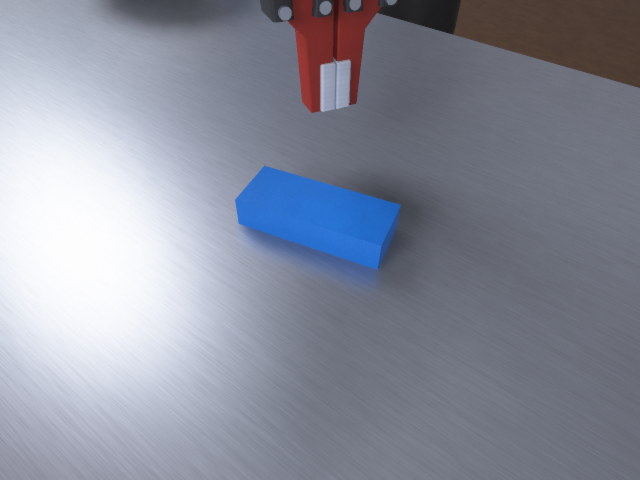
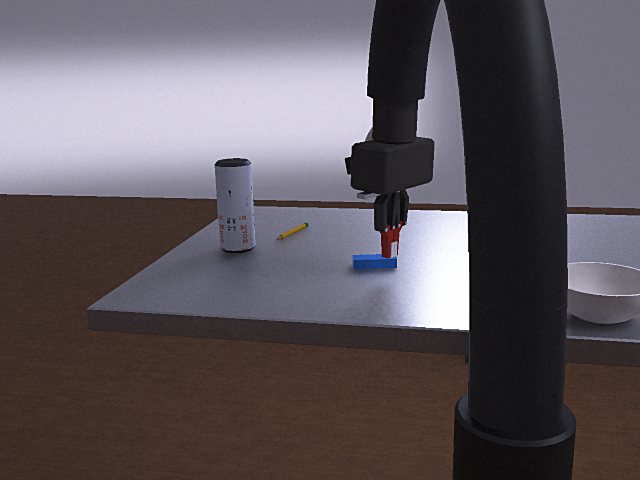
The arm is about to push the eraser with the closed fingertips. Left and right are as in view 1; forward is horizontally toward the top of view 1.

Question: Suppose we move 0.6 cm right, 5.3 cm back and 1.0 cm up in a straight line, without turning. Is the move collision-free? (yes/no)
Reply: yes
